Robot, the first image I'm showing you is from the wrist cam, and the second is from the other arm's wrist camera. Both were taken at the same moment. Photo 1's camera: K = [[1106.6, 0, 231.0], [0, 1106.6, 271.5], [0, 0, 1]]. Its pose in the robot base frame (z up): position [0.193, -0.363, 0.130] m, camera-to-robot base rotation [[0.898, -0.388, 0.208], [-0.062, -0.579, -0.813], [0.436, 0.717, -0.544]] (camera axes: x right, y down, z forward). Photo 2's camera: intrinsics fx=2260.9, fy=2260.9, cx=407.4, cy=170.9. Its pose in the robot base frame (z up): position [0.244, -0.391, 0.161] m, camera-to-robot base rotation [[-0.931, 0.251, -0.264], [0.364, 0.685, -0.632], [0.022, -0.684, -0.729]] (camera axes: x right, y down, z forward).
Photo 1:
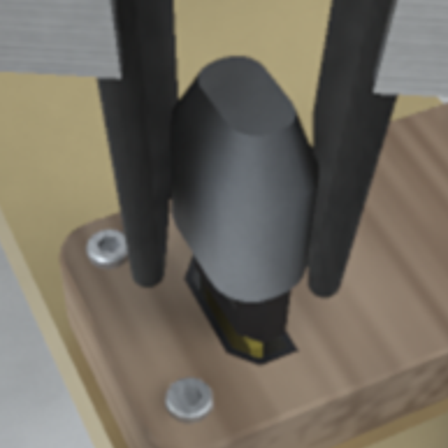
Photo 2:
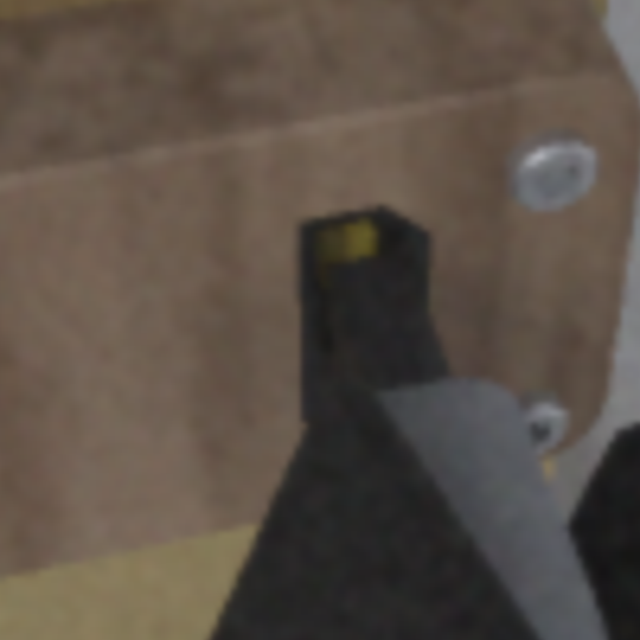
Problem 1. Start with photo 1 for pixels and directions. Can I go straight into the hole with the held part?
No. Roll the held part 2 deg clockwise, as seen from its tail end. Then slide it straight in.
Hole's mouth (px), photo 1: [234, 304]
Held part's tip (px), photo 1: [234, 294]
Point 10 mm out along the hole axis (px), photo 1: [237, 245]
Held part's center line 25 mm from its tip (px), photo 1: [244, 125]
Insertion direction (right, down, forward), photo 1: [-0.03, 0.62, 0.79]
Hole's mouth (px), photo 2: [364, 313]
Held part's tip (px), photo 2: [373, 339]
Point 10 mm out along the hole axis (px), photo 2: [415, 463]
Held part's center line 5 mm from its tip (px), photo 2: [398, 413]
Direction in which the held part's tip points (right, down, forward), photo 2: [-0.26, -0.71, 0.66]
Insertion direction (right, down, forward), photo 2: [-0.26, -0.71, 0.66]
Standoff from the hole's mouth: 1.8 mm
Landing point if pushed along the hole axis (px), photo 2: [364, 313]
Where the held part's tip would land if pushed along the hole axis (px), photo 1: [234, 304]
